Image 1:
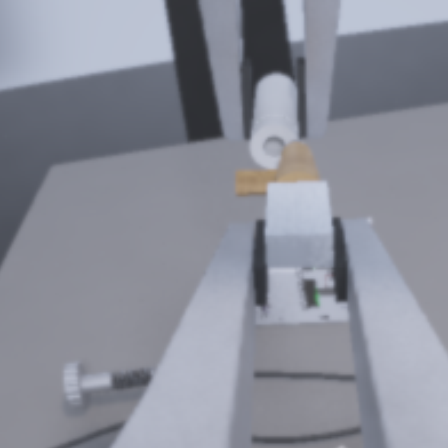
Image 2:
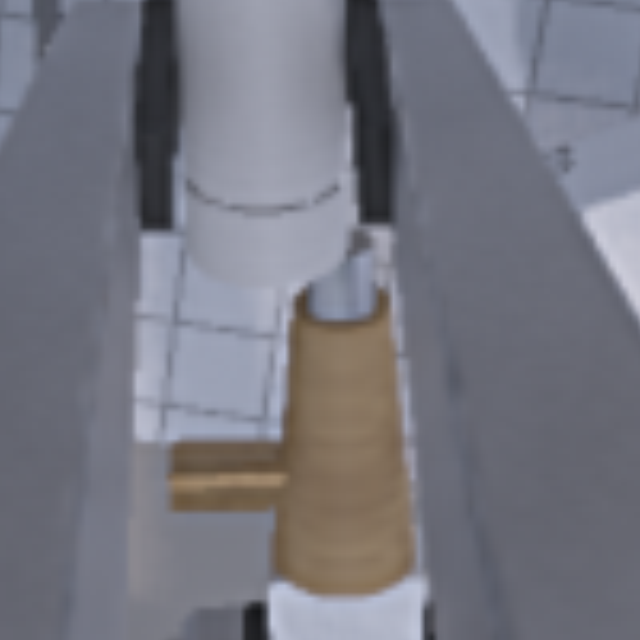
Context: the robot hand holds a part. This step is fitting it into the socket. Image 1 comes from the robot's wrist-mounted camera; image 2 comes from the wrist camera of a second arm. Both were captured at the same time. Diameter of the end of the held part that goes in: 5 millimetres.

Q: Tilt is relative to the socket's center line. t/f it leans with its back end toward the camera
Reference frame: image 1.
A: true
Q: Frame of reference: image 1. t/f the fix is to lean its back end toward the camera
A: false
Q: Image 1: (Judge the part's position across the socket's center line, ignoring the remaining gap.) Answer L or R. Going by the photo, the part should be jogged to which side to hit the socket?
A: L
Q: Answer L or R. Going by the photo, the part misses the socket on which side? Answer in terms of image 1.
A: R
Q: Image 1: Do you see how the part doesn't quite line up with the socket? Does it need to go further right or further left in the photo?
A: It needs to go further left.
